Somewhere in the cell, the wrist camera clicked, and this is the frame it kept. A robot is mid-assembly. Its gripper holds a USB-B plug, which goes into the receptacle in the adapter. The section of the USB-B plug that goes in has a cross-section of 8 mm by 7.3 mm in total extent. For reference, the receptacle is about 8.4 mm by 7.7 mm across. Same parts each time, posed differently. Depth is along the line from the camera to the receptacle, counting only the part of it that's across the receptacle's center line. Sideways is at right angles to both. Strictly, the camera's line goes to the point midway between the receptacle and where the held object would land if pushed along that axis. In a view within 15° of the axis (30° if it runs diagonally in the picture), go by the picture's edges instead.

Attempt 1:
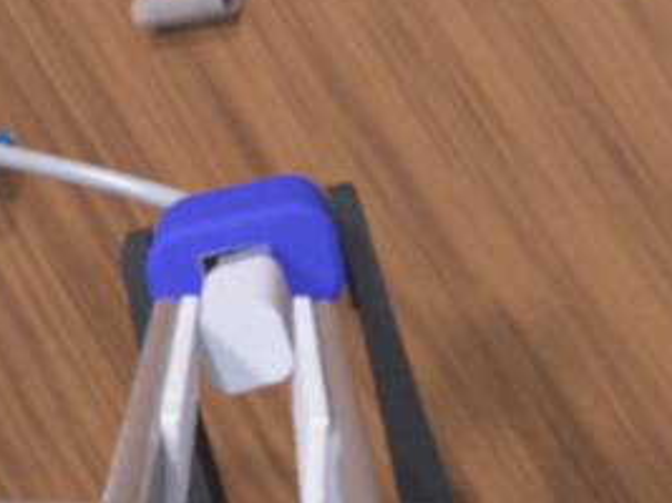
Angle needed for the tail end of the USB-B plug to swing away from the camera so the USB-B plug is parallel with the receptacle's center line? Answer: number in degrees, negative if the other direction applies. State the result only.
+1.6

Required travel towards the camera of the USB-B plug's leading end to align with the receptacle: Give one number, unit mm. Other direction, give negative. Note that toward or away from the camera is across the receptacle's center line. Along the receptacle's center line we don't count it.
-0.8

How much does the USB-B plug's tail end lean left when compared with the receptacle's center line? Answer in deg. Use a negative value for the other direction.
+1.7

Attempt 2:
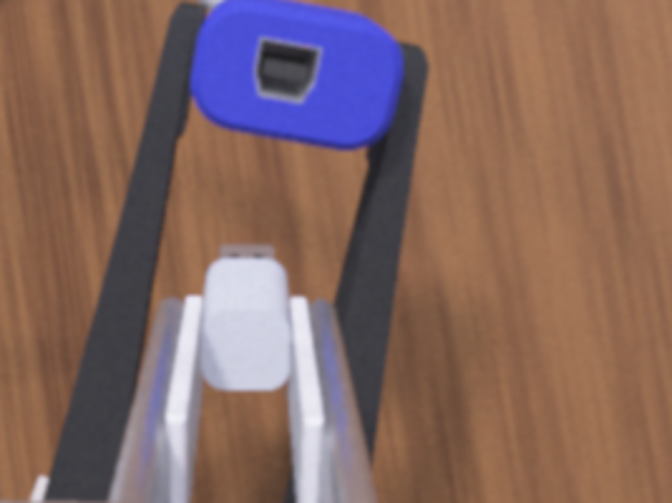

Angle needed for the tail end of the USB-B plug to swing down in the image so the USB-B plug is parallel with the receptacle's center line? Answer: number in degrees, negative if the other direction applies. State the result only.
0.0

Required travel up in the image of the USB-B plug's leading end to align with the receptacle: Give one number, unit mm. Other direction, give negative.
+29.9

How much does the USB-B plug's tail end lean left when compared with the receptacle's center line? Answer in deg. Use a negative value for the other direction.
0.0

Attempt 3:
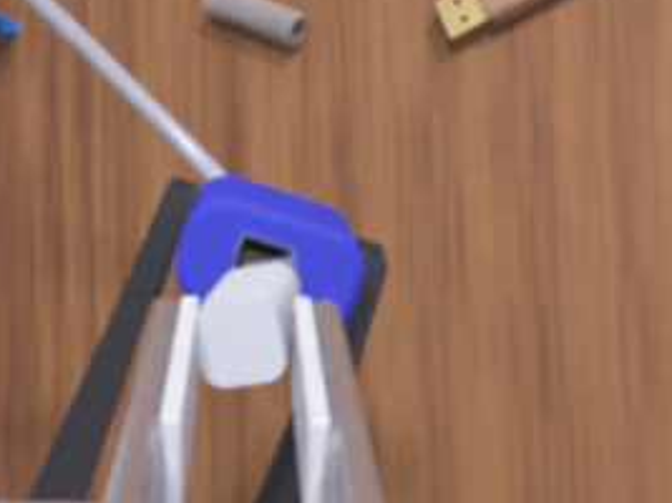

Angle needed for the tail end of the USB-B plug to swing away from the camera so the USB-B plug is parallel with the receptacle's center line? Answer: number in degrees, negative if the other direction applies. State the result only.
+4.3

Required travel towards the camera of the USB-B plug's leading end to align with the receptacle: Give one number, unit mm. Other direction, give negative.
+0.8

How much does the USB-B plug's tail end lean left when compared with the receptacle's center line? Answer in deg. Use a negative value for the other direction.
+9.8

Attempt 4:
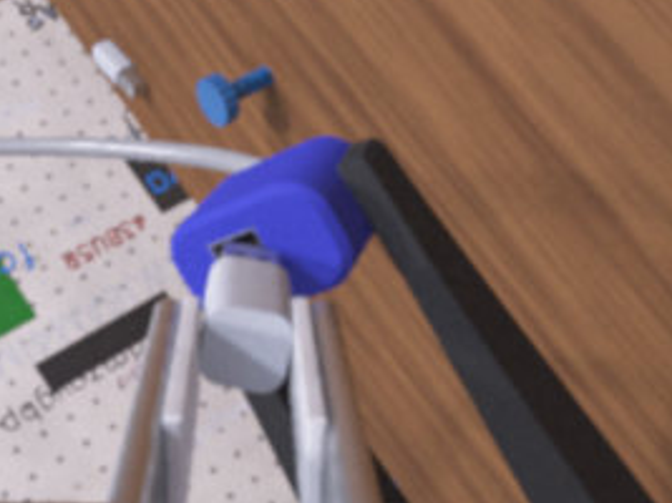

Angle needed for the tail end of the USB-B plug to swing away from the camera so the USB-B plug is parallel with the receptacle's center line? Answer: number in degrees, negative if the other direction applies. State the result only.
+21.3

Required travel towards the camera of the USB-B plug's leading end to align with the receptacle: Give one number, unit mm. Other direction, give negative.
-1.5

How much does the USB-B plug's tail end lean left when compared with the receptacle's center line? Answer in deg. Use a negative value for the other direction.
-10.9

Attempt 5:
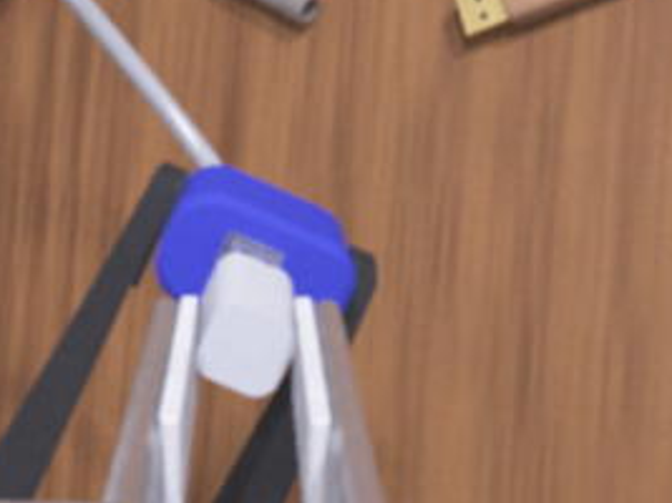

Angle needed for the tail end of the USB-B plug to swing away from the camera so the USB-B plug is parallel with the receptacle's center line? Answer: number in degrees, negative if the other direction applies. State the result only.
0.0

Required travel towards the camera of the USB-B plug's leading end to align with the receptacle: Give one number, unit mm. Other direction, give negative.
+0.1

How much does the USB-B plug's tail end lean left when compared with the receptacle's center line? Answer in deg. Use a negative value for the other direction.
-0.1

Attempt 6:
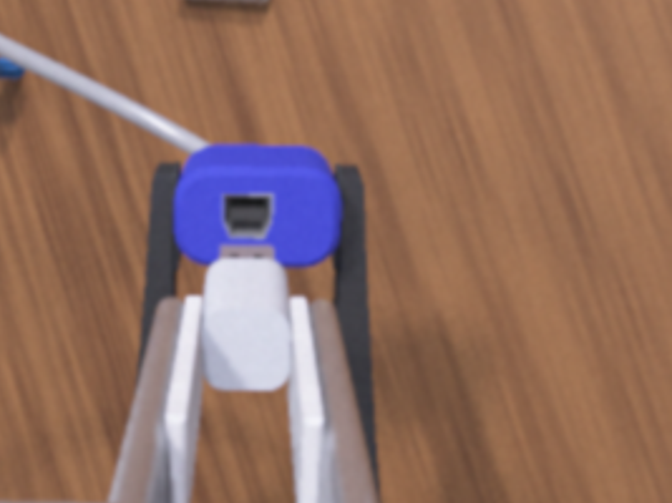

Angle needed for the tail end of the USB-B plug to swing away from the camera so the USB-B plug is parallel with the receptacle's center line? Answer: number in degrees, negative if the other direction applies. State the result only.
0.0

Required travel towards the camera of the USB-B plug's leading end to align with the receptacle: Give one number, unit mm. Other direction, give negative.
0.0

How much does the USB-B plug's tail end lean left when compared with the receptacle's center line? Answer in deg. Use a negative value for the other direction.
0.0
